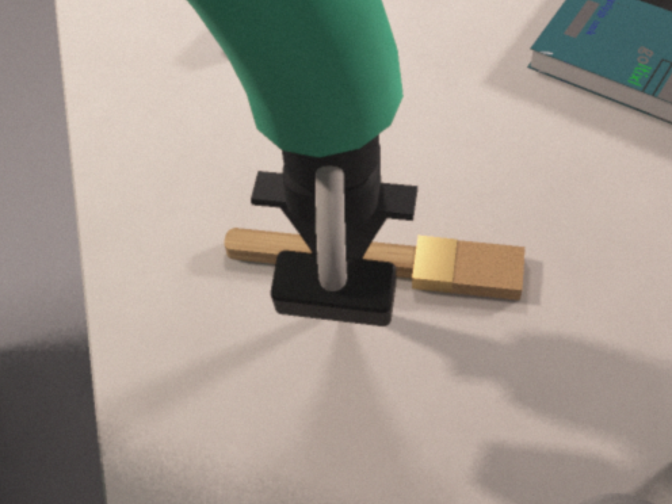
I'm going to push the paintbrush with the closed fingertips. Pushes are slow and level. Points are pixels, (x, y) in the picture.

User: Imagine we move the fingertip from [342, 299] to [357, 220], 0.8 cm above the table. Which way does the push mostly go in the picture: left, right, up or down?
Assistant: up

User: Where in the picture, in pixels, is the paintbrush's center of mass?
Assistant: [395, 260]

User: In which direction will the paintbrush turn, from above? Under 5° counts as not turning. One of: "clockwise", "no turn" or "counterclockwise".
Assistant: clockwise
